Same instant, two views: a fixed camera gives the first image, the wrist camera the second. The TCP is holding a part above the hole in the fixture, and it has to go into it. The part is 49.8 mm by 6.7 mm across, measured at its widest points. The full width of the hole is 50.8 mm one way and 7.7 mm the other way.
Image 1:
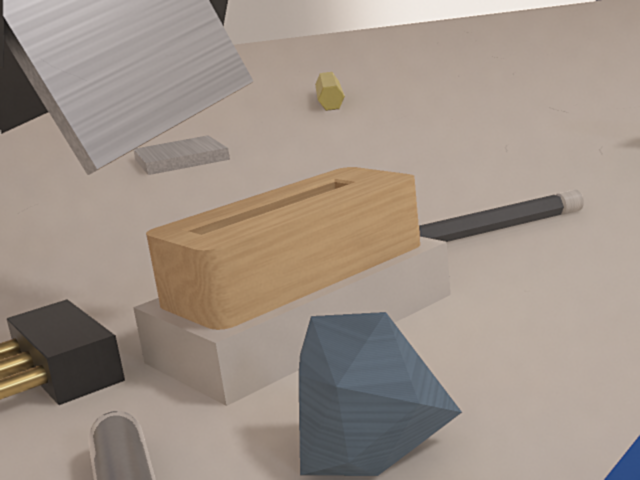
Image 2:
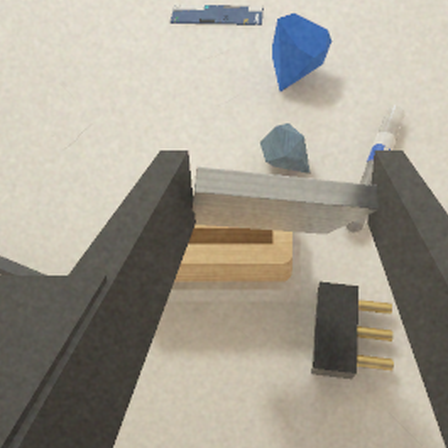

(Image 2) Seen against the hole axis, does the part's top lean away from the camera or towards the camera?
Towards
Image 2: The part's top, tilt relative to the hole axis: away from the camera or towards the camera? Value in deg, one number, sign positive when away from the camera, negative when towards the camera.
-21
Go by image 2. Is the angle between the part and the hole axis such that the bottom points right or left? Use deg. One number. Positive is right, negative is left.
-9
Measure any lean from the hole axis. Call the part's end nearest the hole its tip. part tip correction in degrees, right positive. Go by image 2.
9
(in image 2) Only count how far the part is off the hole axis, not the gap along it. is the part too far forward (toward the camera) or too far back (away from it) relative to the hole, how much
too far forward, 11.6 mm
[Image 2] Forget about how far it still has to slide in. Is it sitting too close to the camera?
Yes
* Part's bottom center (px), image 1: (175, 126)
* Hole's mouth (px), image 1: (273, 204)
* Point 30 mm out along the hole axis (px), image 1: (257, 91)
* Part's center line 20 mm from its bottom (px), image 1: (132, 53)
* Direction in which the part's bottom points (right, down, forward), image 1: [0.48, 0.85, 0.20]
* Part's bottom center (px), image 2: (260, 220)
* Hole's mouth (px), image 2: (213, 235)
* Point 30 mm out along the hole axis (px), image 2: (201, 197)
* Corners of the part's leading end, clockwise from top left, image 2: (192, 205), (326, 216), (326, 234), (190, 224)
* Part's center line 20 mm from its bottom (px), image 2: (272, 208)
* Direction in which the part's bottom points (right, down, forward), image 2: [-0.23, 0.25, 0.94]
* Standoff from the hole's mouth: 25.0 mm
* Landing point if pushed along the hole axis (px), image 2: (263, 249)
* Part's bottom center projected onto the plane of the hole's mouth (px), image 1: (191, 223)
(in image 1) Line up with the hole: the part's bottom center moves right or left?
Right
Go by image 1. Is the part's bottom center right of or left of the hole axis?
Left
